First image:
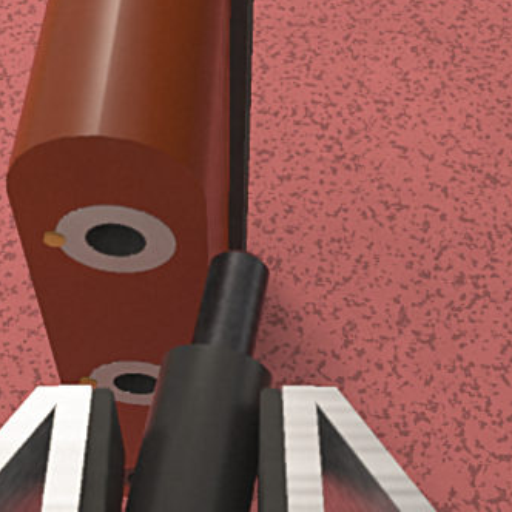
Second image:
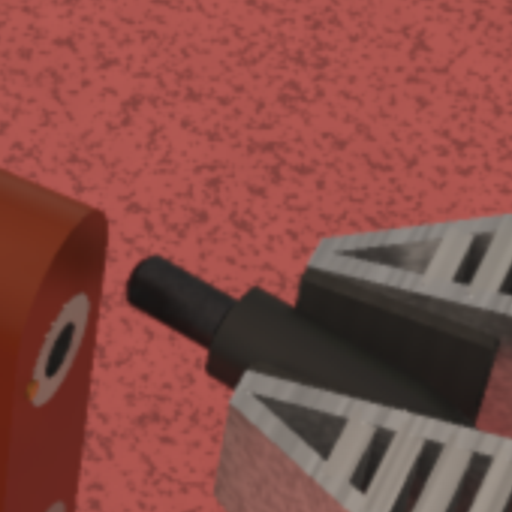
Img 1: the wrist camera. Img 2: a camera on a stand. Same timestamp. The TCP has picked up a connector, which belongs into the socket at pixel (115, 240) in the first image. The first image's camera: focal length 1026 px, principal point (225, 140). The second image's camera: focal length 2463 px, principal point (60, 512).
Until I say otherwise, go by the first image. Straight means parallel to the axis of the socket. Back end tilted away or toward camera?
away

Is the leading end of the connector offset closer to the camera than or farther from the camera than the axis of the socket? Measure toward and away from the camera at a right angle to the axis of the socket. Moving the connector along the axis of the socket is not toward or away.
Closer

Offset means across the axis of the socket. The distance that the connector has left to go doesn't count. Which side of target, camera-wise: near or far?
Near.

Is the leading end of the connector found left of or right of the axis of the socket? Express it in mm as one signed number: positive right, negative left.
11.6

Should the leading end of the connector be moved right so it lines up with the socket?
No

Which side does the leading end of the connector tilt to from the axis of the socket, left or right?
Right
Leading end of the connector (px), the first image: (241, 261)
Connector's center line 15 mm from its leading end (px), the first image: (208, 416)
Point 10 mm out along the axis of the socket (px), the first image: (101, 337)
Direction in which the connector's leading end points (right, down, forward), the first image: [0.19, -0.77, 0.60]
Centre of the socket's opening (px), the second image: (59, 349)
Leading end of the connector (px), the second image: (136, 275)
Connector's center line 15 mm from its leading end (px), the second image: (270, 352)
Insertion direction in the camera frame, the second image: [-0.88, -0.40, 0.24]
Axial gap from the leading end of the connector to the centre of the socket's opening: 2.0 mm
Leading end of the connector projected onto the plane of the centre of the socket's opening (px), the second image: (118, 267)
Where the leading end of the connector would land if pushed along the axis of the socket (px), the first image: (242, 242)

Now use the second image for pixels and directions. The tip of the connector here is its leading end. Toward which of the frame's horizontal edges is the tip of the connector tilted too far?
Toward the top edge

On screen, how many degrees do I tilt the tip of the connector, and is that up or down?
6°, down
